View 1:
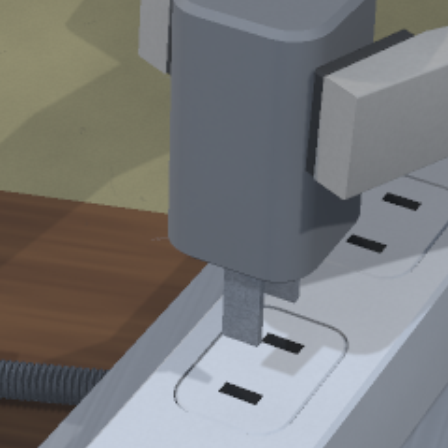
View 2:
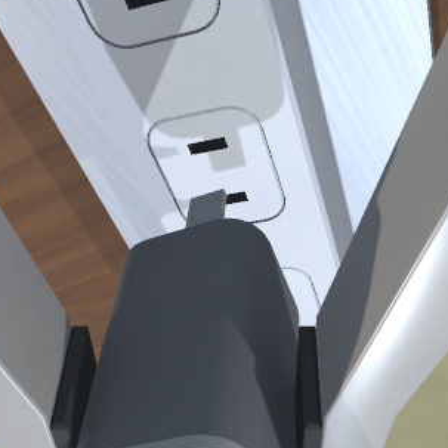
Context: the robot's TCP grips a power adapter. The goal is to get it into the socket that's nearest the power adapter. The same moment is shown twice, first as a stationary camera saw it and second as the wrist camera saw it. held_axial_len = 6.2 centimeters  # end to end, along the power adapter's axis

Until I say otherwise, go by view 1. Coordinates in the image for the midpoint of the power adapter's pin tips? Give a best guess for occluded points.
(260, 318)
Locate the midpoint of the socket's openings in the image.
(262, 368)
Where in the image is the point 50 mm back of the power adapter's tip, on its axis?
(273, 51)
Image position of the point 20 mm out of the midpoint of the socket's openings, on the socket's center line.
(250, 278)
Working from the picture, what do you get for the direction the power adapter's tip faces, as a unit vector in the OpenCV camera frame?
[-0.11, 0.86, 0.50]
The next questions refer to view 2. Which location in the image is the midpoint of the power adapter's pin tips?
(222, 225)
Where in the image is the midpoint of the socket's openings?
(218, 173)
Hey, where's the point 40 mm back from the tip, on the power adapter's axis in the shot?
(201, 388)
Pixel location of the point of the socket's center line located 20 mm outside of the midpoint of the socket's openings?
(207, 252)
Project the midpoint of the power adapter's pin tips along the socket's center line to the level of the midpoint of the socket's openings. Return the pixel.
(229, 175)
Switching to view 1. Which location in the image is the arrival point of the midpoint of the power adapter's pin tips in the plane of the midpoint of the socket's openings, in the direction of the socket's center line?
(268, 375)
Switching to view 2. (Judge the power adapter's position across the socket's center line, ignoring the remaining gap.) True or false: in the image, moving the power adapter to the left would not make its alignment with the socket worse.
True
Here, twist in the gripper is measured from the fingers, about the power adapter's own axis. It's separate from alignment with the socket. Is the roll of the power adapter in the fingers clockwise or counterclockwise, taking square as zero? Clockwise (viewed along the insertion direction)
counterclockwise
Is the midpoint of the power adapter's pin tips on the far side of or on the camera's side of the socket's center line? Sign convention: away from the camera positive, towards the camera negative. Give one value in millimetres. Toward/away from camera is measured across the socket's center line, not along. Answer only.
0.1
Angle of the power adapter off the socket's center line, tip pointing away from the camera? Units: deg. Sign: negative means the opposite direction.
9
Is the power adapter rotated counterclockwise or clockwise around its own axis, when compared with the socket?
counterclockwise
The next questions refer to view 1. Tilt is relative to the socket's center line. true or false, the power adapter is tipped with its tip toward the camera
true
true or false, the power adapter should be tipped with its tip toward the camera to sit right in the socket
false
